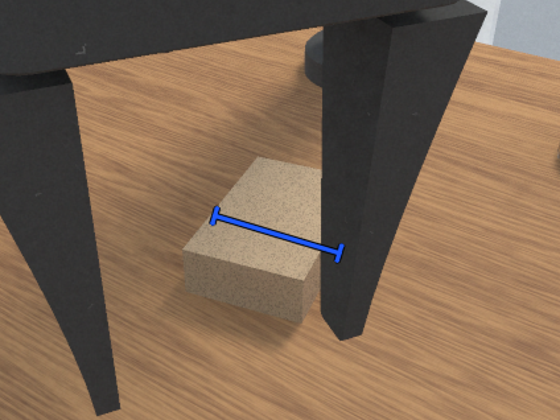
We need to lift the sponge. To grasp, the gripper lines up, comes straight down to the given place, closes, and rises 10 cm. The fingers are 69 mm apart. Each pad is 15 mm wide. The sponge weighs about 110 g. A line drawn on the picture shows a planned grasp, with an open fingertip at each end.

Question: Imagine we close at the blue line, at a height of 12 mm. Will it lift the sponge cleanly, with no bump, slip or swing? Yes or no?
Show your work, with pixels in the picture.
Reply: Open fingertips: (214, 215) and (339, 253)
Way in: clear.
The fingers overlap it by 13 mm from their tips.
Width at the pads: 59 mm
Once gripped, the pads press on it about 5° from head-on.
Weight: about 110 g
Center of mass: (277, 232), 1 mm horizontally from the middle of where it's gripped
The pads can hold that.
Answer: Yes
